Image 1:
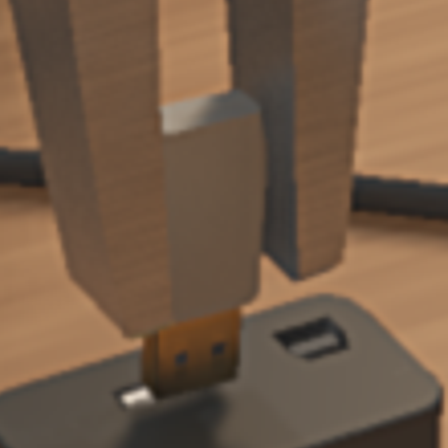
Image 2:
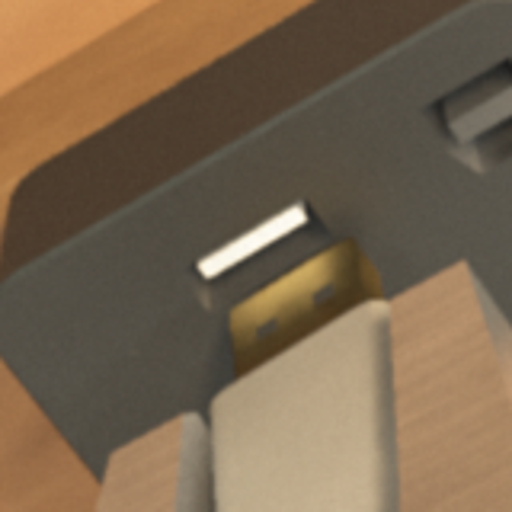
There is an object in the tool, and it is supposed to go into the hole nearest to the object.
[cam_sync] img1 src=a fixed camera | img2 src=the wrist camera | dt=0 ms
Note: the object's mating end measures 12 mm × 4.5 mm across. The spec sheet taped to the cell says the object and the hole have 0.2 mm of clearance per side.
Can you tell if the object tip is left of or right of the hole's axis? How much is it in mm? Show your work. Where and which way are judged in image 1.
Tip at (189, 382), hole at (161, 387)
Gap along the axis ≈ 2.3 mm
Pushed straight in, it lands at (189, 397)
Its miss has a component of 28.4 px right
Scale that way ≈ 7.85 px/mm
Offset = 28.4 / 7.85 = 3.6 mm
=> 3.6 mm right
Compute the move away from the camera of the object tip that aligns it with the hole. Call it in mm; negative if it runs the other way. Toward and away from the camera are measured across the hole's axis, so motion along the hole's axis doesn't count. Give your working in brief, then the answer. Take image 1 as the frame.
Image 1: tip at (189, 382), hole at (161, 387)
Image 2: tip at (304, 292), hole at (257, 256)
Let g be the gap along the axis, d the offset away from image 1's camera, and s the offset to the right in image 1
s ≈ 3.6 mm
In image 1 it looks 0.6 mm out along the axis: 0.82 g + 0.57 d = 0.6
In image 2 it looks 3.0 mm out along the axis: 0.54 g - 0.84 d - 0.05 s = 3.0
Solving: g = 2.3 mm, d = -2.3 mm
=> 2.3
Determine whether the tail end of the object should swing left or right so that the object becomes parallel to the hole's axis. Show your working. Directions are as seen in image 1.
Tip at (189, 382)
30 mm back along its center line: (198, 177)
If it were straight, that would be at (187, 180)
The difference has a component of 11.2 px right
At about 8.2 px/mm, that's 11.2 / 8.2 = 1.4 mm
Its tail end leans asin(1.4 / 30) = 3° that way, so its tip points left
=> Left
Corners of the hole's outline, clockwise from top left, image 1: (109, 391), (194, 365), (212, 383), (127, 410)
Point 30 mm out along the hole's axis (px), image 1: (158, 187)
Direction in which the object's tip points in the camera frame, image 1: [-0.03, 0.80, 0.60]
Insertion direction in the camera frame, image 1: [0.02, 0.78, 0.62]
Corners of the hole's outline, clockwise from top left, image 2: (179, 271), (305, 197), (335, 240), (210, 314)
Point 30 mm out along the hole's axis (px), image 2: (264, 503)
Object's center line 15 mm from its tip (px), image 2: (320, 402)
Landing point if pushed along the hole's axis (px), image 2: (303, 275)
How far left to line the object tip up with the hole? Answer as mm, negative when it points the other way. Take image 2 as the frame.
3.7
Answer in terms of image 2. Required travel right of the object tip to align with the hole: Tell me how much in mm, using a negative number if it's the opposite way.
-3.7
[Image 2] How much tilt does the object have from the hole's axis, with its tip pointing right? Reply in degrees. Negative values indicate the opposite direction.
-3
